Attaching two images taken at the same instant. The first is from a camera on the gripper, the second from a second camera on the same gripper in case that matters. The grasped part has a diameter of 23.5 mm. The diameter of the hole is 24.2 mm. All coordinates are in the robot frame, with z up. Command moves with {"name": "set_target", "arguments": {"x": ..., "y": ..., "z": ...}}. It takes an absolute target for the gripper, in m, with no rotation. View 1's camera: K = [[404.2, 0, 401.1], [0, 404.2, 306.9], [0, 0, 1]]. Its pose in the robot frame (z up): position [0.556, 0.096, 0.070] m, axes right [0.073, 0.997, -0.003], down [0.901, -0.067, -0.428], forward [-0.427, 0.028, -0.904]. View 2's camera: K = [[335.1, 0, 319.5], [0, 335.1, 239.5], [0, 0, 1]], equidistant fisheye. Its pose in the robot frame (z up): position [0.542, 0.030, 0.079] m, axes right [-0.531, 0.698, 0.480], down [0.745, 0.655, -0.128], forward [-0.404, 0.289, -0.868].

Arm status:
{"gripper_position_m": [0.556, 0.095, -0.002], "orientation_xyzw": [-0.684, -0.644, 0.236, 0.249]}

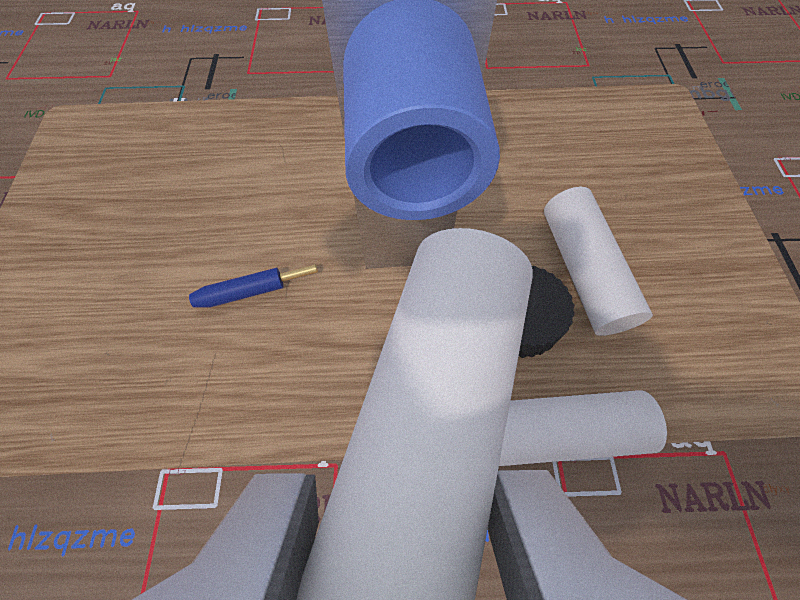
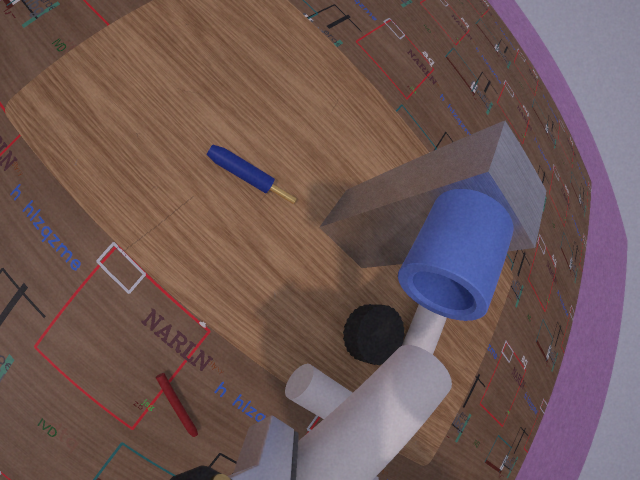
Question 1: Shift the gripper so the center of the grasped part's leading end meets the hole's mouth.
{"name": "set_target", "arguments": {"x": 0.529, "y": 0.087, "z": -0.003}}
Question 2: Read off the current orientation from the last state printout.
[-0.684, -0.644, 0.236, 0.249]
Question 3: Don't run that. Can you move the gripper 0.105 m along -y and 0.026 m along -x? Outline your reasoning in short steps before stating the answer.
Now at [0.556, 0.095, -0.002]
Move by [-0.026, -0.105, 0.000]
x: 0.556 - 0.026 = 0.530
y: 0.095 - 0.105 = -0.010
z: -0.002 + 0.000 = -0.002
Answer: {"name": "set_target", "arguments": {"x": 0.530, "y": -0.010, "z": -0.002}}
